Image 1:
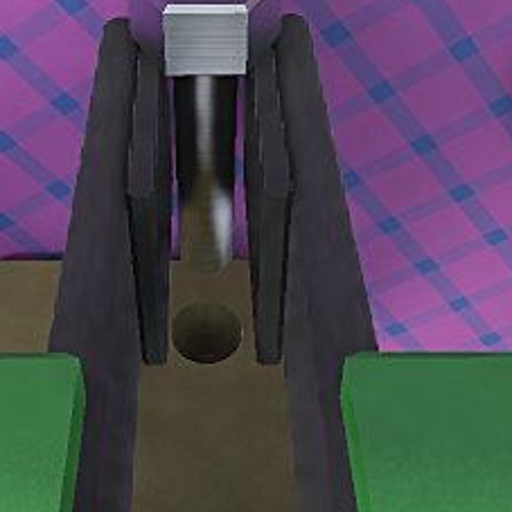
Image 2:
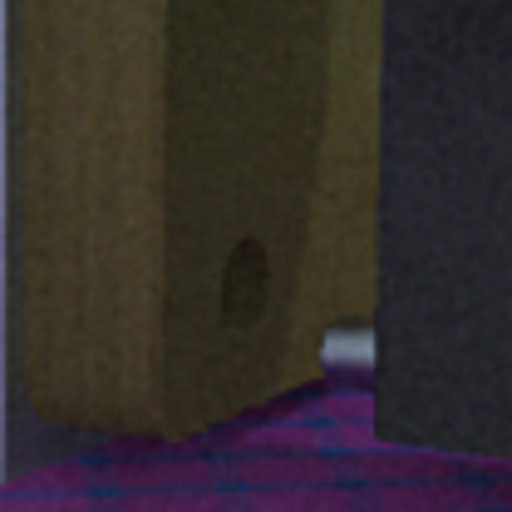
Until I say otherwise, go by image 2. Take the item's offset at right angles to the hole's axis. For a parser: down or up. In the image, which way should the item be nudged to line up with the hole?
up
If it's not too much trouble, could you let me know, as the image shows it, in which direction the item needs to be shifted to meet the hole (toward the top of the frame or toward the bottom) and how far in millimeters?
Toward the top of the frame, 4.1 mm
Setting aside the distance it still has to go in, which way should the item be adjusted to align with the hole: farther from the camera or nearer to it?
Nearer
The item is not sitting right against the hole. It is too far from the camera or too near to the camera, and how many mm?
Too far from the camera, by 0.9 mm.
